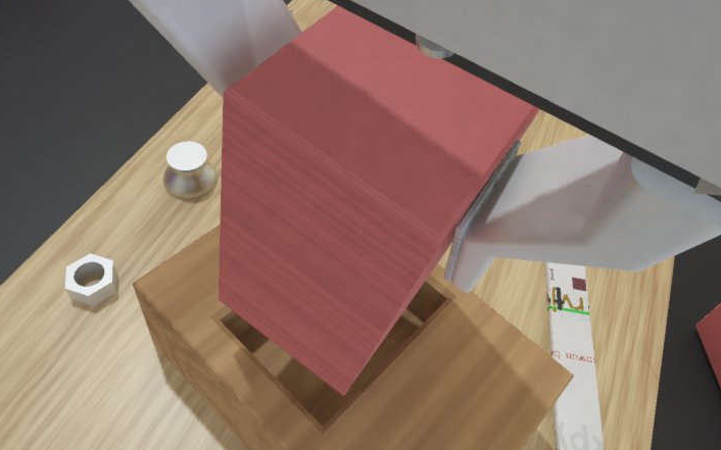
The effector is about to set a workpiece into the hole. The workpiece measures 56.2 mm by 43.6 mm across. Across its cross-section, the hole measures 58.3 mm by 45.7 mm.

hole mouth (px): (338, 306)
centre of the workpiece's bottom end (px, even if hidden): (339, 275)
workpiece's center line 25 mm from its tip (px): (354, 235)
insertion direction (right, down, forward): [-0.15, 0.64, 0.75]
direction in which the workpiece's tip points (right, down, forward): [-0.24, 0.56, 0.79]
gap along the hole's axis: 17 mm
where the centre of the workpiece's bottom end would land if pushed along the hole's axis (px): (335, 303)

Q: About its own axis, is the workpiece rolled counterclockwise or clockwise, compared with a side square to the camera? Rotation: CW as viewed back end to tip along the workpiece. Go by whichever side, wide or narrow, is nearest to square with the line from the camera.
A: clockwise

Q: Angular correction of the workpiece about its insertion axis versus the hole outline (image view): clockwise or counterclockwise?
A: clockwise

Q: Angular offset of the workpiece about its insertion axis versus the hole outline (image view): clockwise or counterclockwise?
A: counterclockwise

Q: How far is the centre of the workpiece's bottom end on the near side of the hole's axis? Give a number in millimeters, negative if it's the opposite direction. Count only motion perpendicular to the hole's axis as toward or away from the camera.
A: -1

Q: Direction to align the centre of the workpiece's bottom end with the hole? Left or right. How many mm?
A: right, 1 mm

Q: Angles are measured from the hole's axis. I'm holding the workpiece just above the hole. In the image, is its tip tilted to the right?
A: No

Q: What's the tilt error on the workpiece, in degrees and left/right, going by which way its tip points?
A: 6° left

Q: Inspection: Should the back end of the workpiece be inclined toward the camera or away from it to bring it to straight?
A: The back end should be inclined 5° away from the camera.

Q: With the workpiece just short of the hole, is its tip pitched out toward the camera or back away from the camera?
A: Back away from the camera
